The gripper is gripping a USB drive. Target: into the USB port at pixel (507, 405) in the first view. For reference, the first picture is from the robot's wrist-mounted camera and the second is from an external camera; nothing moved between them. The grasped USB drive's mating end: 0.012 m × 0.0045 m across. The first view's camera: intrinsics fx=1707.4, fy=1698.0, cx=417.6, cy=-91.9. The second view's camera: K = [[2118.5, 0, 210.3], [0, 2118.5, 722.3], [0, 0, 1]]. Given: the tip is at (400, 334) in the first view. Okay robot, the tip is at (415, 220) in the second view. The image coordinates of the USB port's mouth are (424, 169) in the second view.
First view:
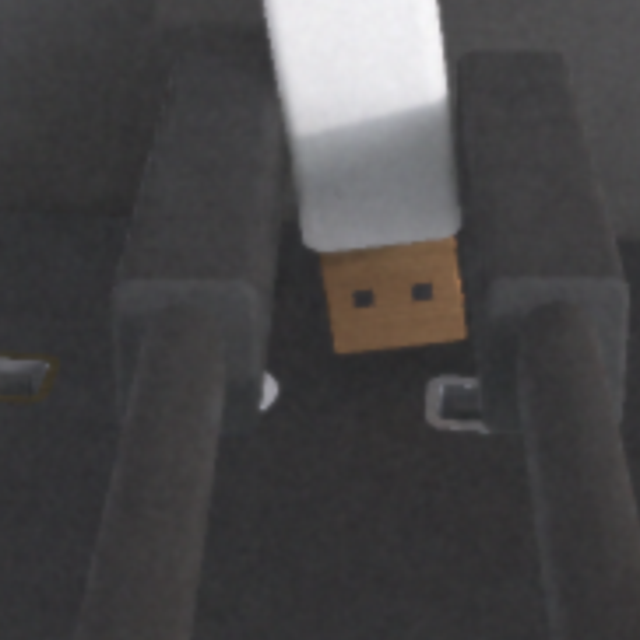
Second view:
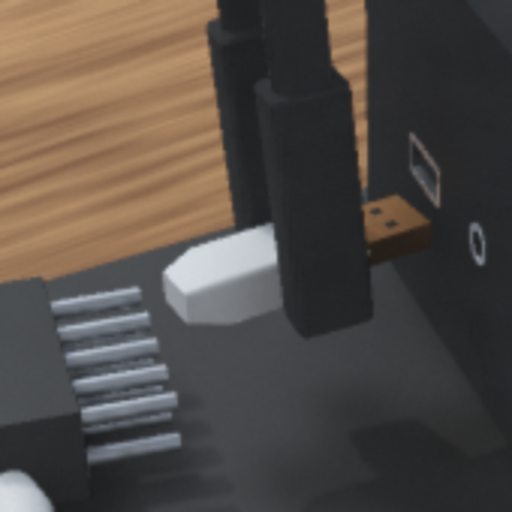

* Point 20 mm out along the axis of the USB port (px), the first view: (519, 219)
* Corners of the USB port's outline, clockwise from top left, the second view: (411, 138), (437, 174), (437, 201), (411, 165)
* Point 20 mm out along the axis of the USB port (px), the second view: (310, 193)
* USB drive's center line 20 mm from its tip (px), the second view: (305, 255)
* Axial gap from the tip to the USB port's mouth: 5.3 mm
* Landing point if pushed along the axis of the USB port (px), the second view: (445, 214)
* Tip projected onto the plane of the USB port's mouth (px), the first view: (398, 380)
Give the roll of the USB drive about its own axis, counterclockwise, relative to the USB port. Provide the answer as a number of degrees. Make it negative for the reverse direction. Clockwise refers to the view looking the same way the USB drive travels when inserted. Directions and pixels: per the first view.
4
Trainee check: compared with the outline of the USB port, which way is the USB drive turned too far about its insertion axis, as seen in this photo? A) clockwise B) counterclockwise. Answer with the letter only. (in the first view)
B
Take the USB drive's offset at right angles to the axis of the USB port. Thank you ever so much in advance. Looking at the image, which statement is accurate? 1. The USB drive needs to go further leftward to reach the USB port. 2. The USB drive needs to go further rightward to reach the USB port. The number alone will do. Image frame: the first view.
2
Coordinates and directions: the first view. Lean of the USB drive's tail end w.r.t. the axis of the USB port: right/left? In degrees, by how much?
9° left
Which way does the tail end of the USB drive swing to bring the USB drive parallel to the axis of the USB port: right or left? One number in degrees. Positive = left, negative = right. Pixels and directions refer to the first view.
-9
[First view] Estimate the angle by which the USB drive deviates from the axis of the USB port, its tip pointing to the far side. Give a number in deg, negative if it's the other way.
-1
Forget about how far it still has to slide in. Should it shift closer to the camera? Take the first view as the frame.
Yes
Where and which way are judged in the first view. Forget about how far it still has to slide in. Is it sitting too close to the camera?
No
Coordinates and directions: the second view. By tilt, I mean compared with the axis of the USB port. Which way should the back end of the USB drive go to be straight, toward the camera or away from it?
Away from the camera, by 7°.
